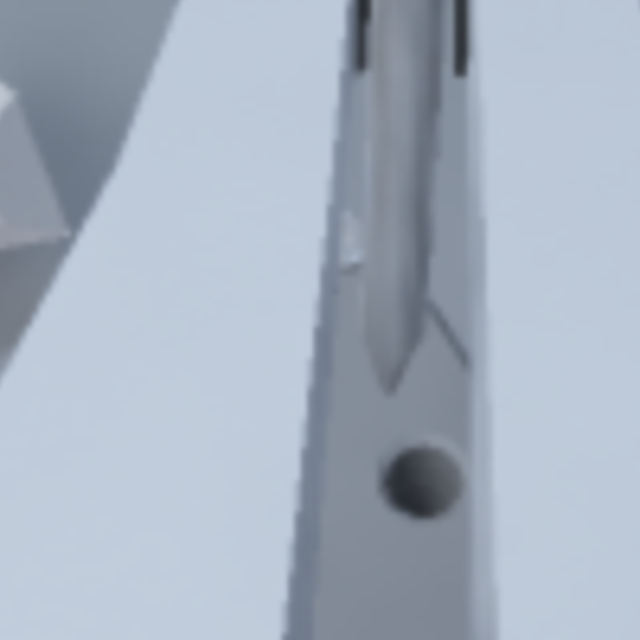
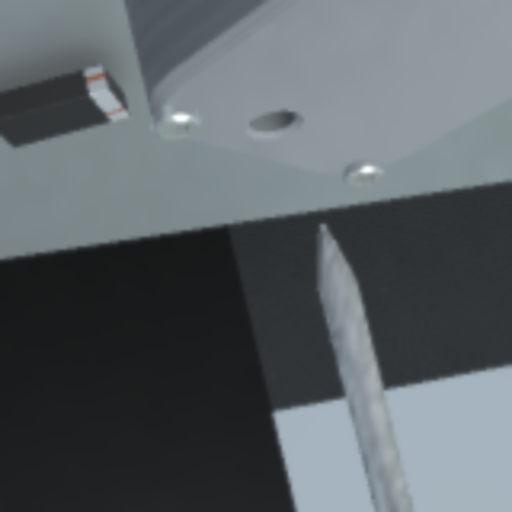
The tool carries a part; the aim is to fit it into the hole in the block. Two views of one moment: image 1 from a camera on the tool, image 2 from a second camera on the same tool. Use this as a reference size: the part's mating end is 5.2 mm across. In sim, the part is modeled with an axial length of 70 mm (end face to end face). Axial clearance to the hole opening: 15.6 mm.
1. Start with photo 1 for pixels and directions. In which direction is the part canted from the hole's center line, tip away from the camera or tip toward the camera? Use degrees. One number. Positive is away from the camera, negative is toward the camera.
-9
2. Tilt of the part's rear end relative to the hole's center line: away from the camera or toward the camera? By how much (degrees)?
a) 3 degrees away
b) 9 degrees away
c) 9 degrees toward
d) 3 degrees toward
b
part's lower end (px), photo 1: (388, 392)
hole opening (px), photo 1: (424, 477)
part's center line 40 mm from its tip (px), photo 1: (409, 12)
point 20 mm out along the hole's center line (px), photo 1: (431, 347)
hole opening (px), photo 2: (274, 125)
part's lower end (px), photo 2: (322, 225)
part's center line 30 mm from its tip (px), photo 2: (377, 443)
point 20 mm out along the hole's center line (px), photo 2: (309, 266)
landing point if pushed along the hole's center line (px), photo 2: (294, 114)
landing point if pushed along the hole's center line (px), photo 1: (384, 491)
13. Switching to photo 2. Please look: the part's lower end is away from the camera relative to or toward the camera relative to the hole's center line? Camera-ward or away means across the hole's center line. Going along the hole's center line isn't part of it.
toward
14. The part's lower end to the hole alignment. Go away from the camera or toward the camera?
away
